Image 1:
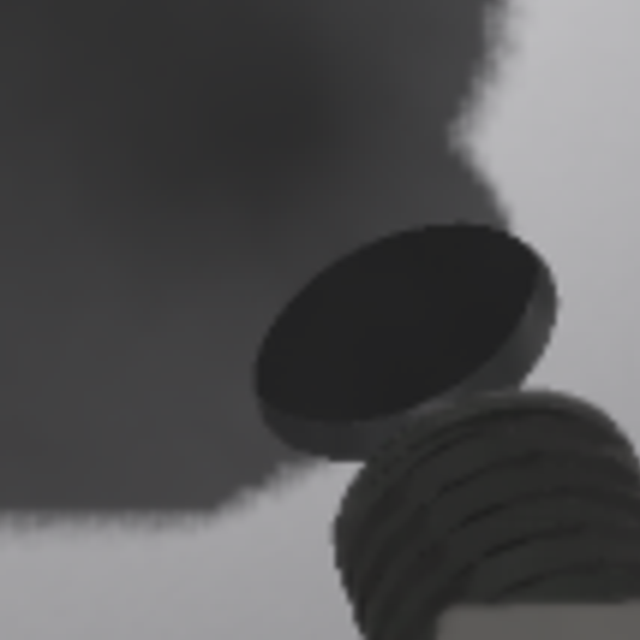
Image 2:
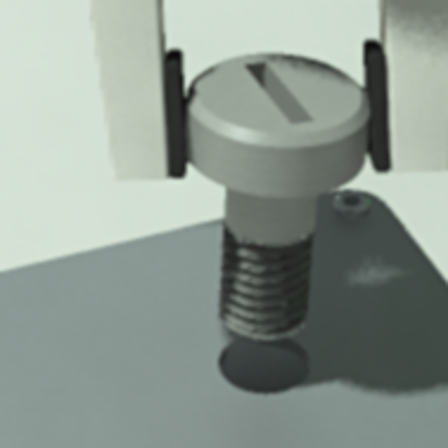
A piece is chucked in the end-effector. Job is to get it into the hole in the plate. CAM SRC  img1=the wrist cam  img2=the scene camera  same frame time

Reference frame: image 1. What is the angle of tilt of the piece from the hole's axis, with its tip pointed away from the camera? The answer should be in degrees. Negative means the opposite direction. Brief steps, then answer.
If it were straight, the piece would be seen about 51° from end-on
It's seen about 45° from end-on
Its tail end leans 51 - 45 = 6° towards the camera, so its tip points away from the camera
Final answer: 6

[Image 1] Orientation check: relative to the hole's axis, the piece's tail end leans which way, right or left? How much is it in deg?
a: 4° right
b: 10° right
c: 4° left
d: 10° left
c
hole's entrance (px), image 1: (409,345)
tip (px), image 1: (485,502)
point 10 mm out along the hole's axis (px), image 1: (499,522)
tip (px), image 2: (262,314)
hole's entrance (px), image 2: (264,363)
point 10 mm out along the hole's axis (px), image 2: (262,308)
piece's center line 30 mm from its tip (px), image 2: (275,127)
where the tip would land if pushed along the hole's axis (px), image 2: (264,362)
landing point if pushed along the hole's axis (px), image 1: (406,346)
